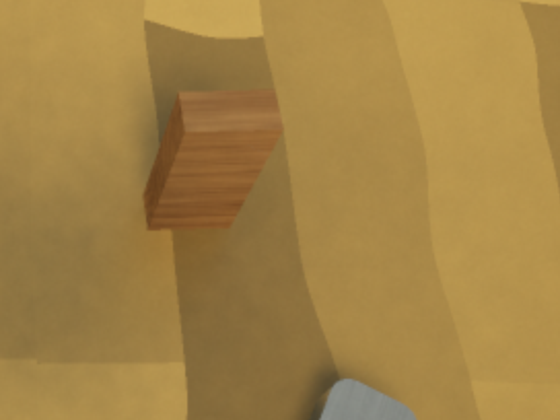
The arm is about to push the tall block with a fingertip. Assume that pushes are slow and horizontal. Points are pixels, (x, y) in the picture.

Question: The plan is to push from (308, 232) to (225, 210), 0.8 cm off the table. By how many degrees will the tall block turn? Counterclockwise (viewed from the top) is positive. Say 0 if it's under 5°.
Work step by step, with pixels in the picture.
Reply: In the picture, it goes mostly left.
The center of mass is at (206, 165). Projected to the push's height, it's at (190, 201).
The push's line passes through the center of mass.
Pushing left, through the center of mass, slides it with almost no turn.
Answer: 0
